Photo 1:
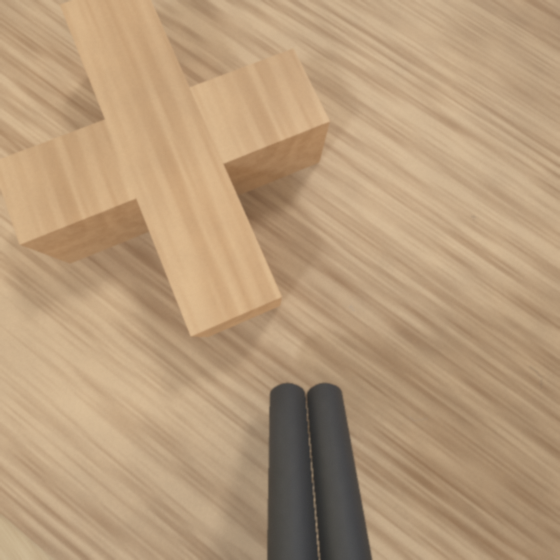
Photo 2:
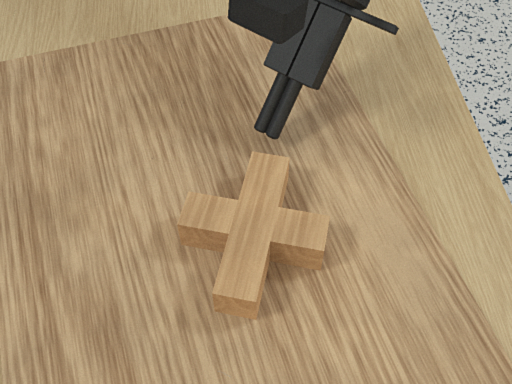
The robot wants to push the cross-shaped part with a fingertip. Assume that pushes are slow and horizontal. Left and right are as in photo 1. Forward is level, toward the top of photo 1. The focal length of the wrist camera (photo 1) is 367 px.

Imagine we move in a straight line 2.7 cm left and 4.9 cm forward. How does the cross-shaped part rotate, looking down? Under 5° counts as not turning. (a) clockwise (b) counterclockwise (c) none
c

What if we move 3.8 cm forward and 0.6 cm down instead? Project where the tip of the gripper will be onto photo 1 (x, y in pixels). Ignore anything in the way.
(303, 277)
